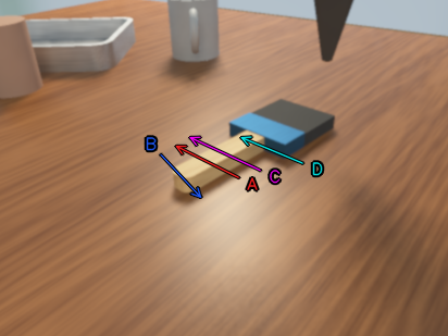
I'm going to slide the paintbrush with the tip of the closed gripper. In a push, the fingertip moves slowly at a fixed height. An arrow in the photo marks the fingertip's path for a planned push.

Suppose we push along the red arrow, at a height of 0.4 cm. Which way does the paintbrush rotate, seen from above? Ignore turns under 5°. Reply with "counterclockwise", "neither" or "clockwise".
clockwise
